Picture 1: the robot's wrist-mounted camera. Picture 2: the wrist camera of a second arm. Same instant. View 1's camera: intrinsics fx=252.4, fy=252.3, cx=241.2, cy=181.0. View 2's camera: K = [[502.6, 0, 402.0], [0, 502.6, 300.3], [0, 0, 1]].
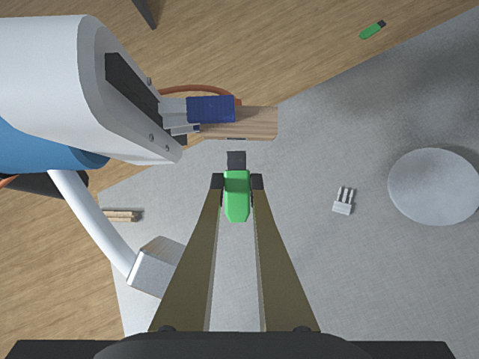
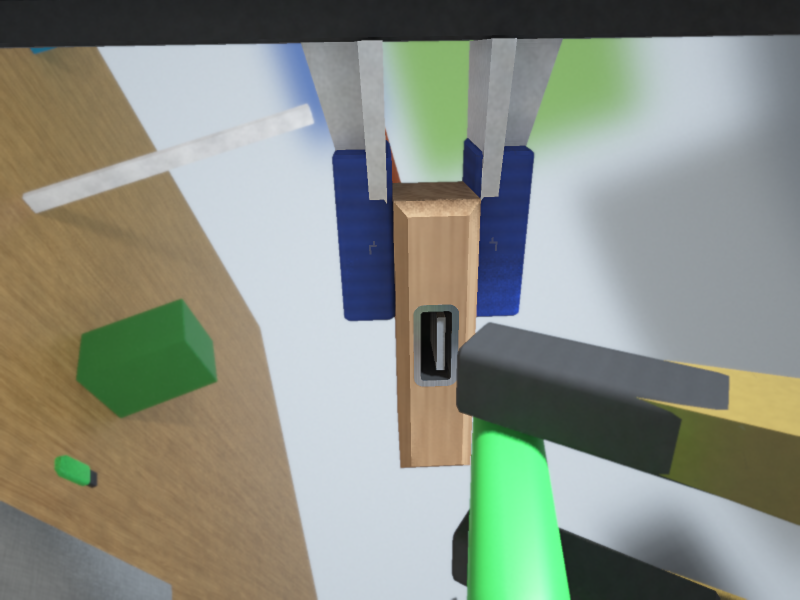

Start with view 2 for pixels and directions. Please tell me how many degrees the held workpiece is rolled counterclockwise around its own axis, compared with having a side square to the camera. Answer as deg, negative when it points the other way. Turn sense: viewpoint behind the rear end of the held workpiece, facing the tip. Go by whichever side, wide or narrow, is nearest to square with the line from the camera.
-6
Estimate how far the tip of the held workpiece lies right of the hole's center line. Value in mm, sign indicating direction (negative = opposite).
7.8
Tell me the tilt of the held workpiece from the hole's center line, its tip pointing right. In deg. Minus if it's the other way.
11
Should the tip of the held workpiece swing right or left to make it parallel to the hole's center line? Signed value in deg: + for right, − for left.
-11
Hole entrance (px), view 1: (236, 138)
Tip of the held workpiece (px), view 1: (236, 150)
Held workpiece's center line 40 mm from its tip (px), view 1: (237, 213)
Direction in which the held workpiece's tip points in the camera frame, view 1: [-0.02, -0.99, -0.14]
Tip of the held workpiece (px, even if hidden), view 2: (499, 375)
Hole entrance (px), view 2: (436, 346)
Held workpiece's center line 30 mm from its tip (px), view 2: (508, 553)
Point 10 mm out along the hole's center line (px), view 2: (443, 378)
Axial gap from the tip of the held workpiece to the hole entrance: 9.4 mm
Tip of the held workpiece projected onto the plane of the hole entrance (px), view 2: (486, 345)
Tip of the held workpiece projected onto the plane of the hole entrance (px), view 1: (236, 135)
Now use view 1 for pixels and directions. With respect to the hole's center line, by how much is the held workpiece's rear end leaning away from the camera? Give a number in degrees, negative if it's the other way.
11
